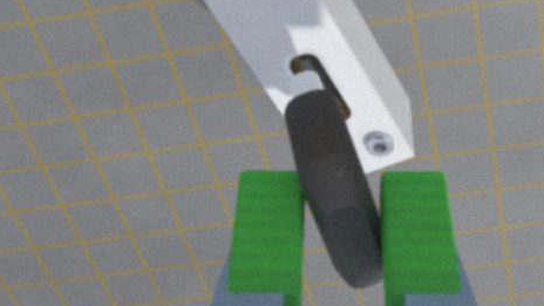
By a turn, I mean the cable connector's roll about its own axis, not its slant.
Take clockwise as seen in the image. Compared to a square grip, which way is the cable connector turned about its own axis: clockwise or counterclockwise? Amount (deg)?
counterclockwise, 18°

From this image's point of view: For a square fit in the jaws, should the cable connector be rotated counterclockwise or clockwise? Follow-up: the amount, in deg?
clockwise, 18°

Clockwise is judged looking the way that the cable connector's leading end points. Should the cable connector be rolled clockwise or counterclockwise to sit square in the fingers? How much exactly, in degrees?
clockwise, 18°
